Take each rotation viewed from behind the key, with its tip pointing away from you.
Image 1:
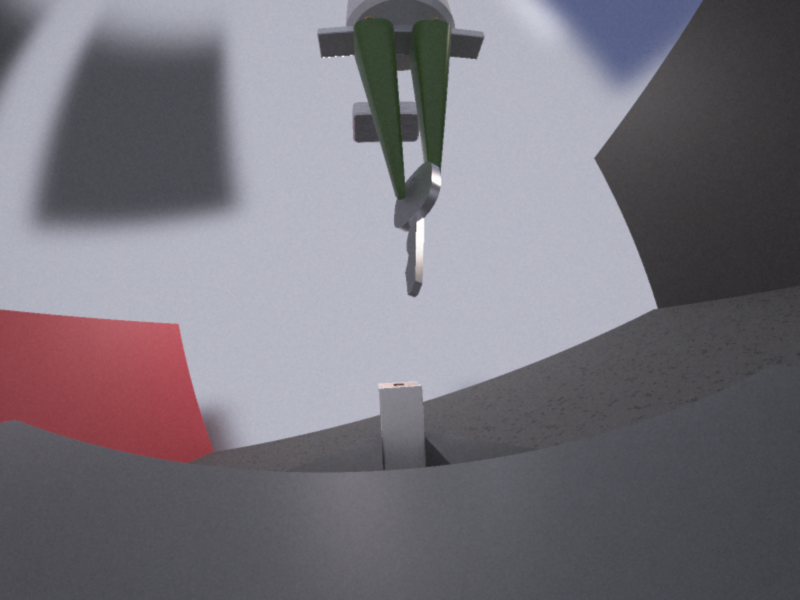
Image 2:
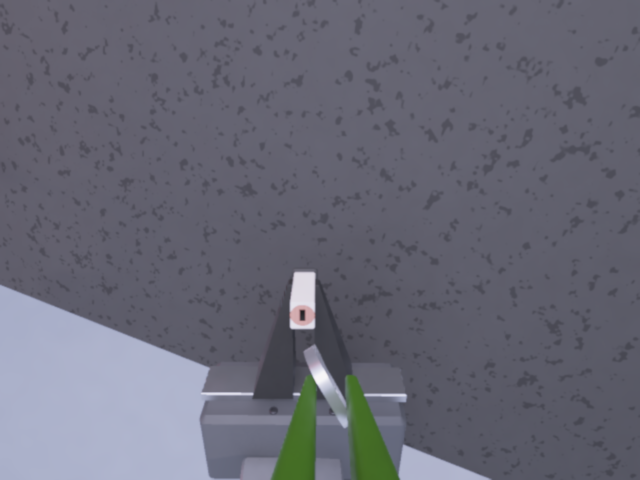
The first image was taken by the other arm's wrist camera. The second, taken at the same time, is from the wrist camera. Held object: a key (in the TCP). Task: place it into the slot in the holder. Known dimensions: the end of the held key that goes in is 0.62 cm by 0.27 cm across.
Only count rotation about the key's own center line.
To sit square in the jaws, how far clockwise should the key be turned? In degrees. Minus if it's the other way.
+30
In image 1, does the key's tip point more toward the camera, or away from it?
Toward
